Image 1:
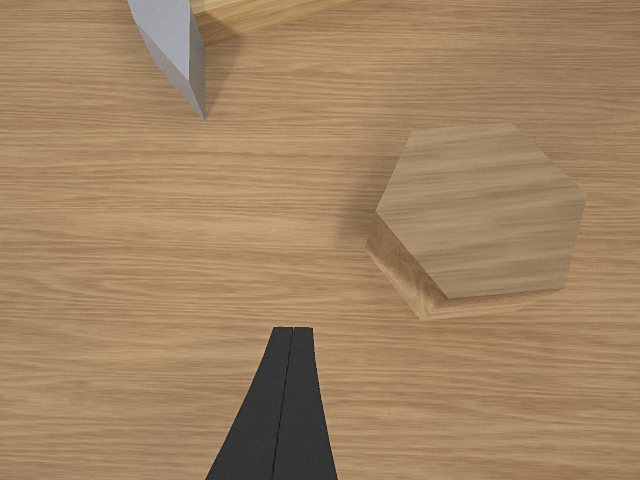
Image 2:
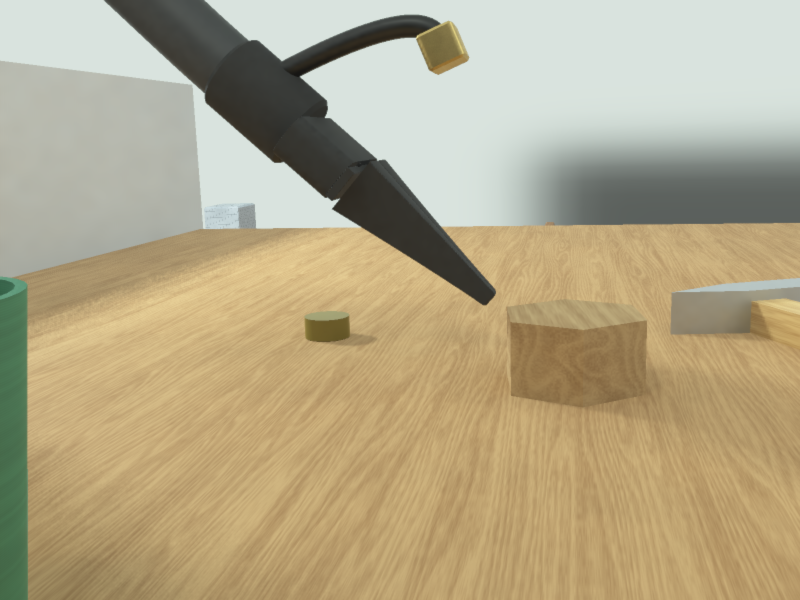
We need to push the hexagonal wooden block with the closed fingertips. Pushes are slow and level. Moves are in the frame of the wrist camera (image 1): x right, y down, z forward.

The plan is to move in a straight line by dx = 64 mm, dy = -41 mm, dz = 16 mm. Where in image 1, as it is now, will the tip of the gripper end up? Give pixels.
(455, 225)

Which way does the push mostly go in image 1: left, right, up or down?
right

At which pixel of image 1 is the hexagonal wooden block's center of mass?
(464, 224)

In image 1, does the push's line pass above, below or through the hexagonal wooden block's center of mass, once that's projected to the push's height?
Through it

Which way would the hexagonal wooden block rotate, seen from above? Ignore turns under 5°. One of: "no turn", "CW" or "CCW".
no turn

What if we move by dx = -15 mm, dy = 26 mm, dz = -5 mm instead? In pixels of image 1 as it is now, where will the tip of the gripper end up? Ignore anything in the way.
(249, 415)

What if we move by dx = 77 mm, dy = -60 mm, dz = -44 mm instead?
(588, 139)

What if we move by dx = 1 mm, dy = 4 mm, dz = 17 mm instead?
(298, 336)
